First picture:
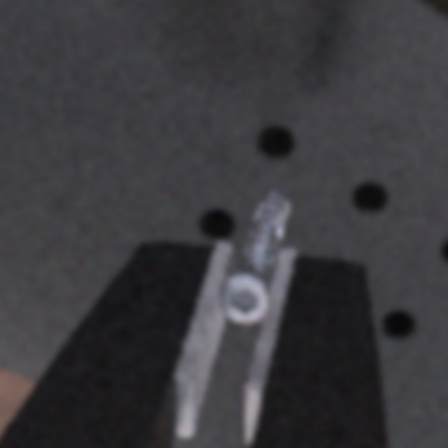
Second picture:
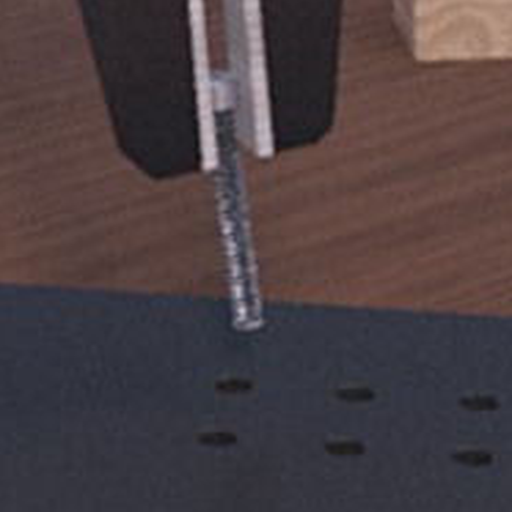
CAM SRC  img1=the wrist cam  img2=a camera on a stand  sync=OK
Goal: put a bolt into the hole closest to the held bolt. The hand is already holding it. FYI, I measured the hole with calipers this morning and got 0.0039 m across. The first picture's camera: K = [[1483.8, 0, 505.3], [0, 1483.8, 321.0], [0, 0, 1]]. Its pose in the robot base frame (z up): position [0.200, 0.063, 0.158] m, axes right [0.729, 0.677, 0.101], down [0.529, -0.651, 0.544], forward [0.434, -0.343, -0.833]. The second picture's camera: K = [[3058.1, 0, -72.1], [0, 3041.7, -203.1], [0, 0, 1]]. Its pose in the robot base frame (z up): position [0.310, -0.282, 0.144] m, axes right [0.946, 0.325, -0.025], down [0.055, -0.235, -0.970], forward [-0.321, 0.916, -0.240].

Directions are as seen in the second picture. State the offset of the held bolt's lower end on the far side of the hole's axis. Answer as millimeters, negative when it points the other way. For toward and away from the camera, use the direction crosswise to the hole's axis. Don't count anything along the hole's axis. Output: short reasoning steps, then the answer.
The second picture: tip at (248, 325), hole at (233, 383)
The first picture: tip at (274, 205), hole at (275, 142)
Let g be the gap along the axis, d the offset away from the second picture's camera, and s the offset to the right in the second picture
s ≈ 1.5 mm
In the second picture it looks 5.9 mm out along the axis: 0.91 g + 0.42 d = 5.9
In the first picture it looks 6.7 mm out along the axis: 0.44 g - 0.83 d + 0.33 s = 6.7
Solving: g = 8.0 mm, d = -3.2 mm
Answer: -3.2
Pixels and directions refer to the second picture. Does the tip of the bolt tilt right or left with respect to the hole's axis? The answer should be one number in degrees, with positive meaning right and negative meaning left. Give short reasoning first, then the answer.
Tip at (248, 325)
20 mm back along its center line: (222, 134)
If it were straight, that would be at (249, 140)
The difference has a component of 26.6 px left
At about 10.03 px/mm, that's 26.6 / 10.03 = 2.7 mm
Its rear end leans asin(2.7 / 20) = 8° that way, so its tip points right
Answer: 8
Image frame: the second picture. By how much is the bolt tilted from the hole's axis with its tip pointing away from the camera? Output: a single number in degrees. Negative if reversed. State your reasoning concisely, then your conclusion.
If it were straight, the bolt would be seen about 66° from end-on
It's seen about 73° from end-on
Its rear end leans 73 - 66 = 7° away from the camera, so its tip points toward the camera
Answer: -7
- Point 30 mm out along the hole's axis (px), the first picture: (267, 285)
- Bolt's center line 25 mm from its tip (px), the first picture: (246, 296)
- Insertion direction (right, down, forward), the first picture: [-0.10, -0.54, 0.83]
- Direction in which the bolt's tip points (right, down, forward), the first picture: [-0.04, -0.40, 0.91]
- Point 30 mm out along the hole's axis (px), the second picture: (233, 110)
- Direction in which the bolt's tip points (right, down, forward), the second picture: [0.15, 0.98, 0.12]
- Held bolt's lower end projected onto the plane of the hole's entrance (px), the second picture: (248, 397)
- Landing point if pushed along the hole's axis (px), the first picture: (276, 171)
